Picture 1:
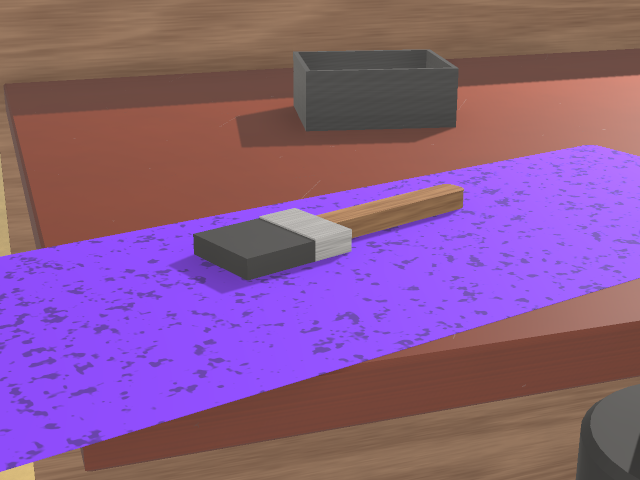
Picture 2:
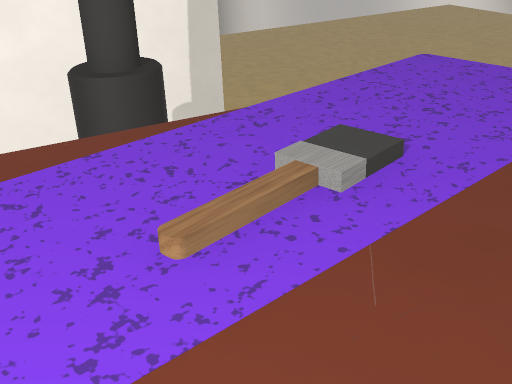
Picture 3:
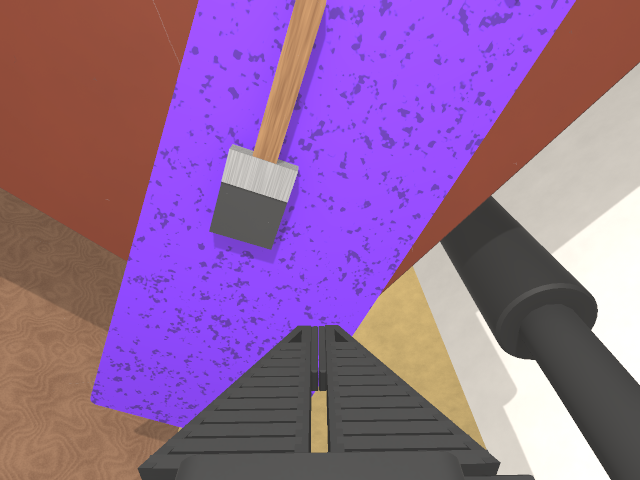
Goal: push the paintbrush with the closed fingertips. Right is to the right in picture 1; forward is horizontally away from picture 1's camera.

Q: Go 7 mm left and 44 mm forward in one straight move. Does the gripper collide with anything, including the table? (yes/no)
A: no
